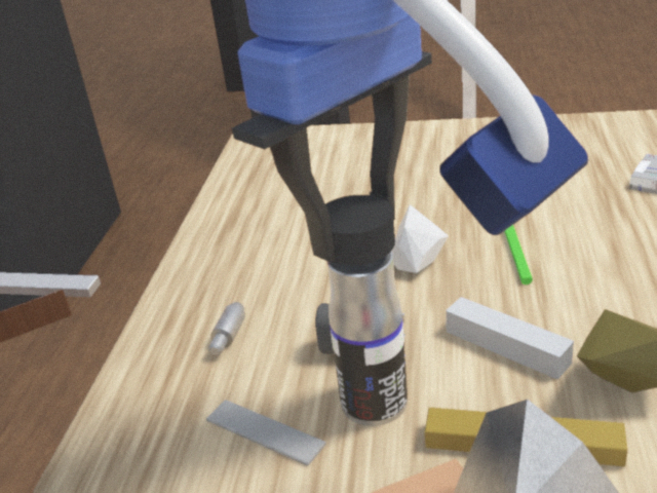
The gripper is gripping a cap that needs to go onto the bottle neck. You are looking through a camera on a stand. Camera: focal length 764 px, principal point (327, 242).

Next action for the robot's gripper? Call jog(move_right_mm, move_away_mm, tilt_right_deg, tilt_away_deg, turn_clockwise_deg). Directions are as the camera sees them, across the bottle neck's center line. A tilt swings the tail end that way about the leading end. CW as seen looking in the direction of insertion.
jog(0.4, -0.4, 0, 0, 0)
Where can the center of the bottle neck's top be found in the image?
(359, 256)
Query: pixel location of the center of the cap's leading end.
(357, 244)
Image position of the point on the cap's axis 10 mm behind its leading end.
(355, 228)
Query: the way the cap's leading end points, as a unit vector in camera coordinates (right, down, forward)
[0.11, 0.84, 0.53]
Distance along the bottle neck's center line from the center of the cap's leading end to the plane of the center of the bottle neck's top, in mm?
8 mm
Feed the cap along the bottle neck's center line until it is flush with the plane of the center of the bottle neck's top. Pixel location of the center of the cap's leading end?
(358, 256)
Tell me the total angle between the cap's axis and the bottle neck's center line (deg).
0
